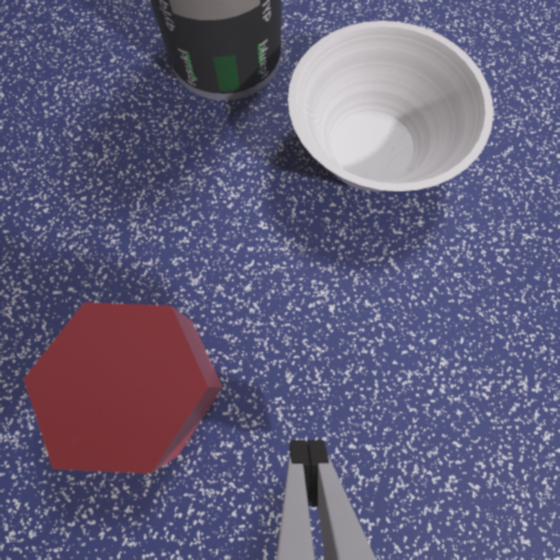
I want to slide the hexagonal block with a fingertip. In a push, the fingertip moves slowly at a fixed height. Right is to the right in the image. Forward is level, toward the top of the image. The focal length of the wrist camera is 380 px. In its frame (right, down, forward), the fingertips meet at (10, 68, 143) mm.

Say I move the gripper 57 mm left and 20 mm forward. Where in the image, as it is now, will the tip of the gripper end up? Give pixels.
(161, 404)

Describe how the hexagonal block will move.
It slides along with almost no turn.
